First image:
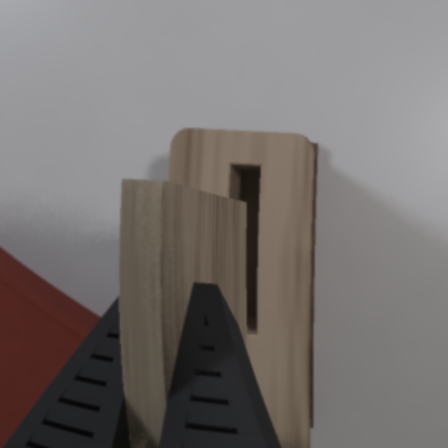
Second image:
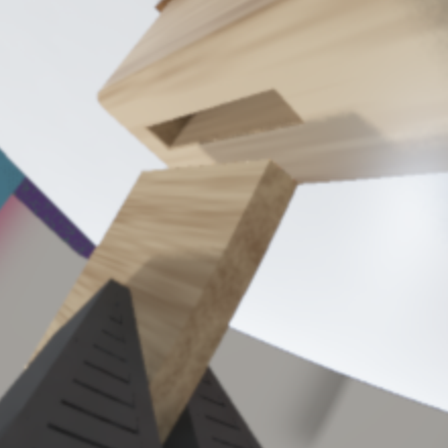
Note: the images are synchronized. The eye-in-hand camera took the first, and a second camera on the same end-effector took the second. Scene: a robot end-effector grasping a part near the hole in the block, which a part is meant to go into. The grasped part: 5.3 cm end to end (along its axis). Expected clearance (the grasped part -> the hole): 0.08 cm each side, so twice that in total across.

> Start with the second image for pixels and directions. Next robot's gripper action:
Swing the part's back end 3 degrees to the left and 5 degrees nearer to the camera, pivoting on its leading end. Shift the part 4.3 mm to the left and 8.1 mm further from the camera. Then slide it straight in.
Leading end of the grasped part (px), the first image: (232, 294)
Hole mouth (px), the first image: (242, 251)
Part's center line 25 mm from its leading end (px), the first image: (201, 310)
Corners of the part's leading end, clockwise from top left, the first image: (220, 201), (246, 202), (248, 382), (222, 380)
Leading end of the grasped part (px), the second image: (206, 175)
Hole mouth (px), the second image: (211, 125)
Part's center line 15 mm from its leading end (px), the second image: (167, 245)
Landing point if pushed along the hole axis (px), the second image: (239, 120)
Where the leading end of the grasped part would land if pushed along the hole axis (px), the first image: (240, 284)
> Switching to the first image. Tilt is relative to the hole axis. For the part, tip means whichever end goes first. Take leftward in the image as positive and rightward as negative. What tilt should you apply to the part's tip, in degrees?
5°
